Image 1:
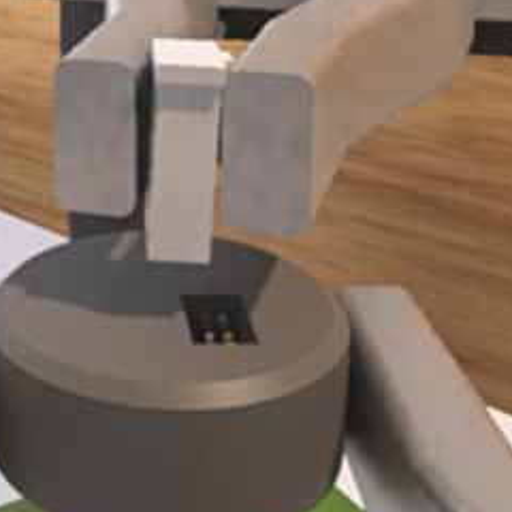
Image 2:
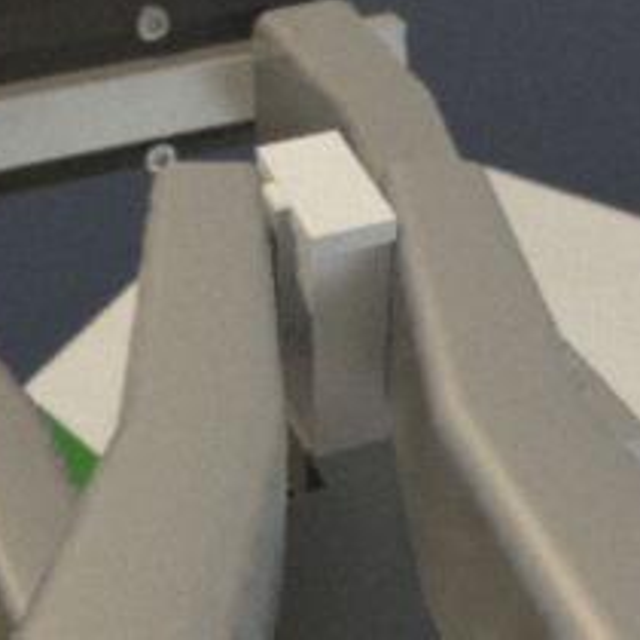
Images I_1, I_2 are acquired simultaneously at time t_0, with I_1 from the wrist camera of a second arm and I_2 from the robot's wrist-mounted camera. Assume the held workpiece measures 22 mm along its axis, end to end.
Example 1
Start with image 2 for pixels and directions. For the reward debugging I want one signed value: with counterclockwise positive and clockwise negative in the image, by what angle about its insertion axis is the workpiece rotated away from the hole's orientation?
-3°
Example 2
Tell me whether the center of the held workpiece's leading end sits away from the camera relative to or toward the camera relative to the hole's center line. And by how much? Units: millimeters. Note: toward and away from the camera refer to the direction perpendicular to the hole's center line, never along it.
2 mm toward
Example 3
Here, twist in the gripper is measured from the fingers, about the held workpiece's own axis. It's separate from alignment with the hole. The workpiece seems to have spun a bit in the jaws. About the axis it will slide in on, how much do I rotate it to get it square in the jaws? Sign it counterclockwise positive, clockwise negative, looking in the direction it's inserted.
-16°
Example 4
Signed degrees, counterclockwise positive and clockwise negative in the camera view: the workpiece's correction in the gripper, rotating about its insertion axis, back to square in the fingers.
-16°
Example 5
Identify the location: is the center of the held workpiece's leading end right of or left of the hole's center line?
right
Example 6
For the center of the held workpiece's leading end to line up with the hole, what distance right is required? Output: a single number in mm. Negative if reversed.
-6
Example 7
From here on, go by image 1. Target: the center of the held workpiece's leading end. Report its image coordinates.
(175, 243)
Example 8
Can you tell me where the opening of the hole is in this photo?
(217, 317)
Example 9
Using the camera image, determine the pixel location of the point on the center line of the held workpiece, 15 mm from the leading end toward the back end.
(184, 112)
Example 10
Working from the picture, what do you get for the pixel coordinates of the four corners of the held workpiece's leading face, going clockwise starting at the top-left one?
(144, 223), (201, 226), (209, 265), (147, 261)
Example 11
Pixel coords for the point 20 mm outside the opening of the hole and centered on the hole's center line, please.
(222, 139)
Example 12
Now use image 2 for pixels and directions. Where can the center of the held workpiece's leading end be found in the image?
(328, 402)
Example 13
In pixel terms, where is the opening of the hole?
(263, 450)
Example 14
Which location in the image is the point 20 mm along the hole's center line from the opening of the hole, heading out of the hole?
(265, 251)
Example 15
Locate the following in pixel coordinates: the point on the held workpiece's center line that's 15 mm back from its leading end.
(325, 252)
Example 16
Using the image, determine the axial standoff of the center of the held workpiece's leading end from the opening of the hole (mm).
7
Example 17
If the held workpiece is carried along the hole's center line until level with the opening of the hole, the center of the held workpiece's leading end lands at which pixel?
(326, 469)
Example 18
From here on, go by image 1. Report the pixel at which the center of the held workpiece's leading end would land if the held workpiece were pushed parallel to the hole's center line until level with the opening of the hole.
(174, 301)
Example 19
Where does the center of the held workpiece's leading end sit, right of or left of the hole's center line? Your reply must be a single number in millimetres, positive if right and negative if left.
-5
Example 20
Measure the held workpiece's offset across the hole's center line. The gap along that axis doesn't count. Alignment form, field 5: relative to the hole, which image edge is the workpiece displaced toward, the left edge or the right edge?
Left edge
